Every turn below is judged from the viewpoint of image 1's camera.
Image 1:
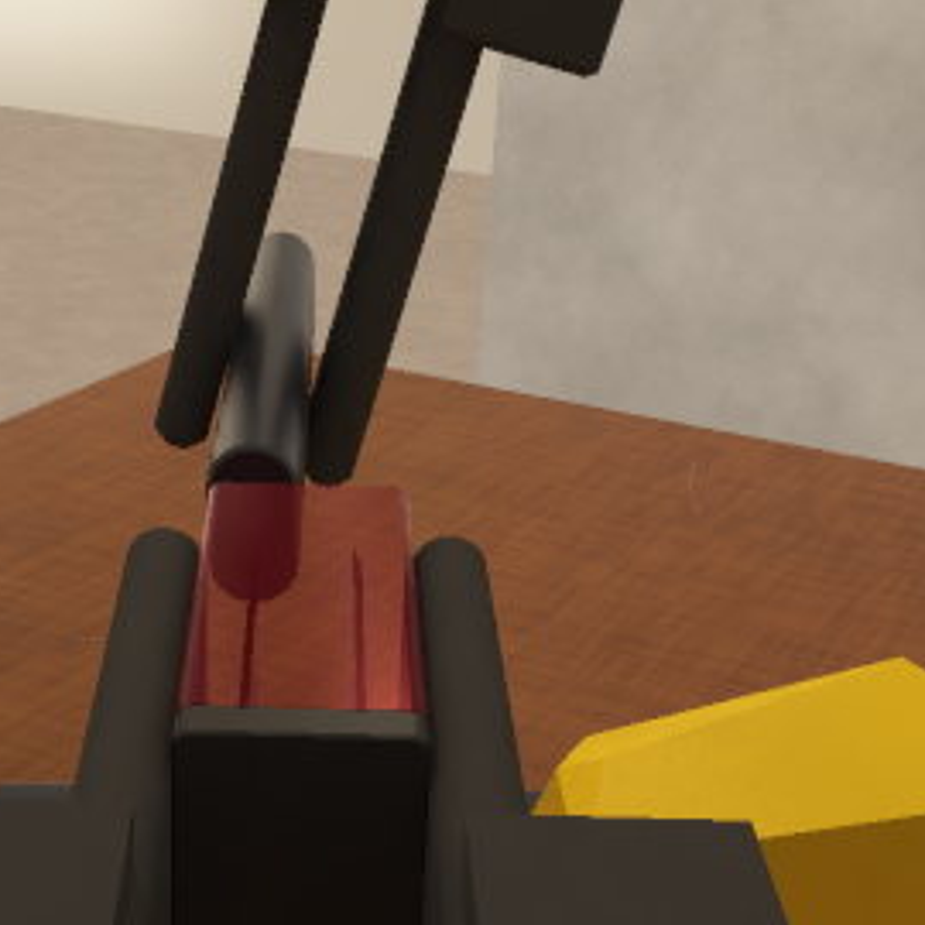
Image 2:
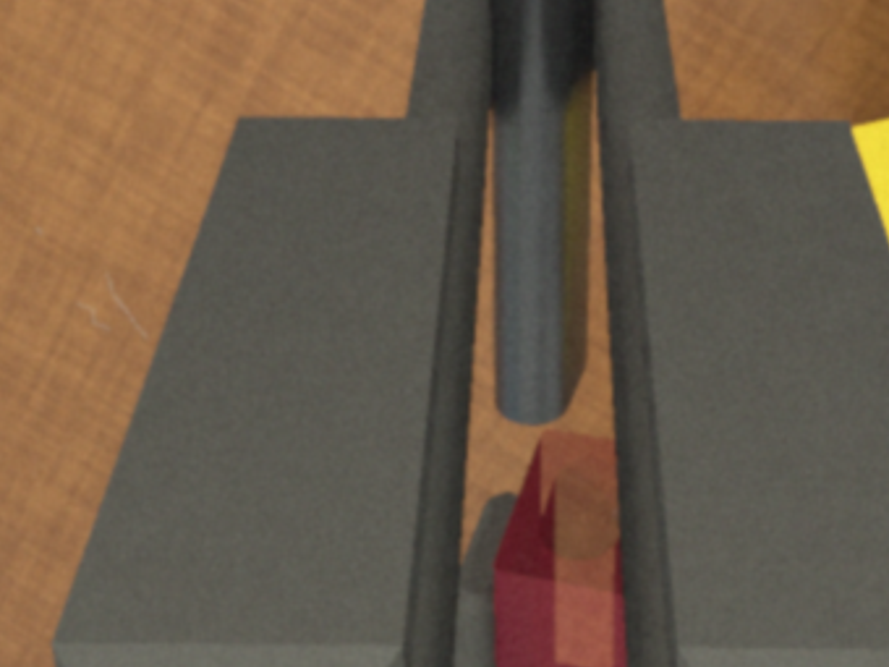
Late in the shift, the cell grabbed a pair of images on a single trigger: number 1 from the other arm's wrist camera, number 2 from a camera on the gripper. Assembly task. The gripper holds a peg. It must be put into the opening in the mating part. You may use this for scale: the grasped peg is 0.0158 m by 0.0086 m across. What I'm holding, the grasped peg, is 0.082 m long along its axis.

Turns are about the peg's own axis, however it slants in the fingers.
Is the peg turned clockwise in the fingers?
No

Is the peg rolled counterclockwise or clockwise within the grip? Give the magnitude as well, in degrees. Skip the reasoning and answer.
16° counterclockwise
